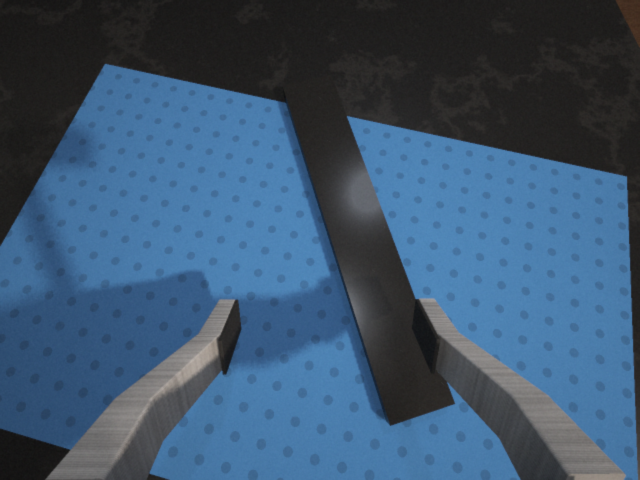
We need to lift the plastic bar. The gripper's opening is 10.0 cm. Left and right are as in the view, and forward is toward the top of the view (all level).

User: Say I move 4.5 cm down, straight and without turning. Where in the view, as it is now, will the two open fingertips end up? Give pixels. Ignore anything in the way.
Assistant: (254, 320) and (395, 319)

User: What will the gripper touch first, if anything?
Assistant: The plastic bar

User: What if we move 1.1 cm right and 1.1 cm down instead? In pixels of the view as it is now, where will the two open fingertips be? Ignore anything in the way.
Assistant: (262, 316) and (427, 315)

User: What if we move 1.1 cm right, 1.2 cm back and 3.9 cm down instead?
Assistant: (268, 337) and (415, 336)

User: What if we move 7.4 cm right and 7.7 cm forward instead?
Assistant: (363, 192) and (516, 192)
